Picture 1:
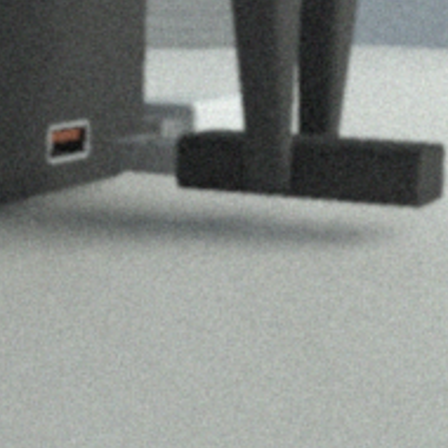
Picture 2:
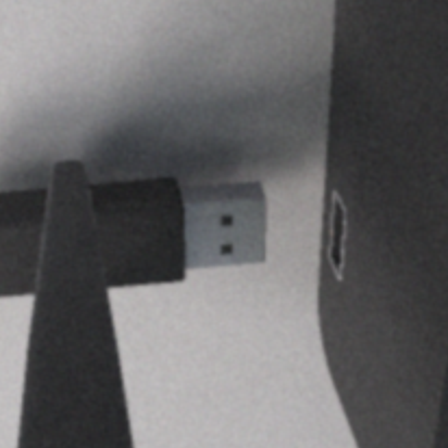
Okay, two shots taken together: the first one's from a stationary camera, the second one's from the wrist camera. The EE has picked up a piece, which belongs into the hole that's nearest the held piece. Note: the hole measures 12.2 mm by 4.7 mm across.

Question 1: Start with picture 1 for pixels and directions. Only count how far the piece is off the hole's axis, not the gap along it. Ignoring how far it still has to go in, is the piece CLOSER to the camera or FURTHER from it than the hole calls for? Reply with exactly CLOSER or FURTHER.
CLOSER
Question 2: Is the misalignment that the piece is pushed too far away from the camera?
No
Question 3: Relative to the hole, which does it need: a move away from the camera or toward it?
away
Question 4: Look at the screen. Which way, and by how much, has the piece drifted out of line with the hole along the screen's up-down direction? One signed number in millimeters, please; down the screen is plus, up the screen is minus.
+1 mm
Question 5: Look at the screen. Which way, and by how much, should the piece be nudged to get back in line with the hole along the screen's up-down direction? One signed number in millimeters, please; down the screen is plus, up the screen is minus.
-1 mm
